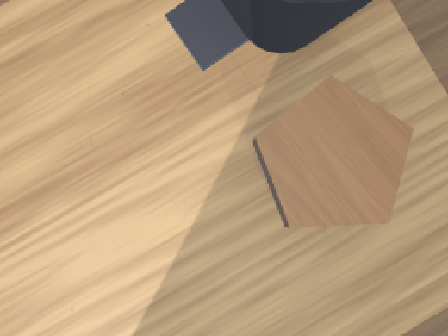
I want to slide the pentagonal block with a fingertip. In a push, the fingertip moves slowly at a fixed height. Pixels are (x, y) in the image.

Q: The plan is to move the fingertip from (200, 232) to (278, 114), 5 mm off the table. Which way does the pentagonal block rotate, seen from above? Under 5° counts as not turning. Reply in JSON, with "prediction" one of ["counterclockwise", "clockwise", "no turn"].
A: {"prediction": "clockwise"}
